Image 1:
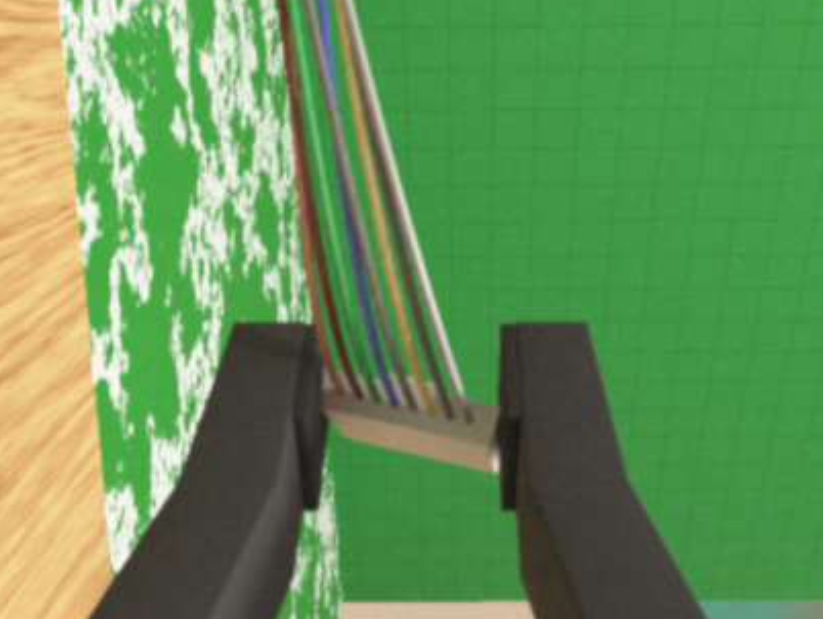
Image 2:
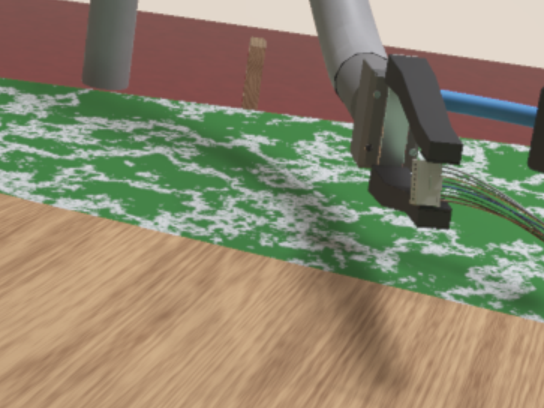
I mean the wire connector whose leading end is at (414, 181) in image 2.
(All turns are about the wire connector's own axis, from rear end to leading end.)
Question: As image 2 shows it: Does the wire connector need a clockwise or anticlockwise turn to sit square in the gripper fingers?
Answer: clockwise

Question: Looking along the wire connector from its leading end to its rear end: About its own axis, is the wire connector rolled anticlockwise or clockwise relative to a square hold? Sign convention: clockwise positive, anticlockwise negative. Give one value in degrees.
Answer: -15

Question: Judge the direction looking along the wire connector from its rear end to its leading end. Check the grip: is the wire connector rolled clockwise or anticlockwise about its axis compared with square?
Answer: clockwise

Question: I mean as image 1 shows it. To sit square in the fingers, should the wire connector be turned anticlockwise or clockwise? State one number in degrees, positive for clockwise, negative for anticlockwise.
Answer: -15
